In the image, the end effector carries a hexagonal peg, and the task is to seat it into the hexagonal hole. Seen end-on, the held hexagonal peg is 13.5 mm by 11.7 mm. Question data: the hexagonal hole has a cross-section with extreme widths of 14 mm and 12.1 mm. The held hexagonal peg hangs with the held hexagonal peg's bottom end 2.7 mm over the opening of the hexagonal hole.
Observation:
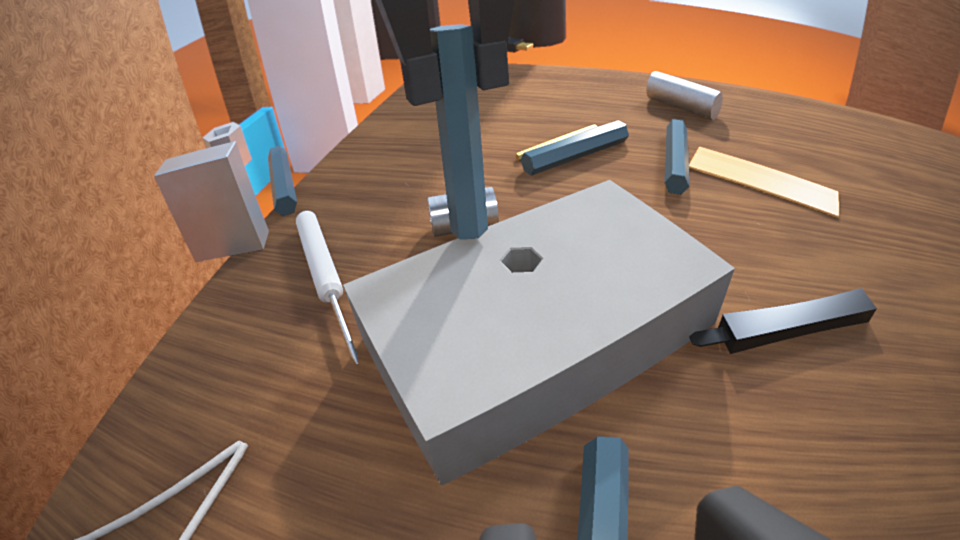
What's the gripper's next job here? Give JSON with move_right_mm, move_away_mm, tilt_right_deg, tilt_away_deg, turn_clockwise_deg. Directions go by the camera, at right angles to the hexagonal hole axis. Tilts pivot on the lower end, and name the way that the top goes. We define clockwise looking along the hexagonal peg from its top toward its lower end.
{"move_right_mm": 17.4, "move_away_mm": -14.4, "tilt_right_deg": 0, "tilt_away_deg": -6, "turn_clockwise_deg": 2}
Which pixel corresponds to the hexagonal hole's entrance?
(521, 259)
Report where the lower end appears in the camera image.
(469, 231)
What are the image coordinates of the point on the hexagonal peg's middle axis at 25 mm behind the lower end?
(463, 167)
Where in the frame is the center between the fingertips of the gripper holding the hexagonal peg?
(458, 91)
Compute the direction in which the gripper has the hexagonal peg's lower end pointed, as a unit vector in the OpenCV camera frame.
[0.07, 0.81, 0.58]
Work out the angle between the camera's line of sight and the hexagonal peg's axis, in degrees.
59
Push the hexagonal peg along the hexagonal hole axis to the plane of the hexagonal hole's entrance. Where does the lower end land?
(470, 237)
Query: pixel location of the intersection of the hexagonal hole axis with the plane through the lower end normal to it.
(521, 253)
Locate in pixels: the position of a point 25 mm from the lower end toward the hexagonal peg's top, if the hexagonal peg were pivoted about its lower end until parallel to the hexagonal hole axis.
(462, 170)
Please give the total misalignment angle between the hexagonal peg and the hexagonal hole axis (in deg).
6
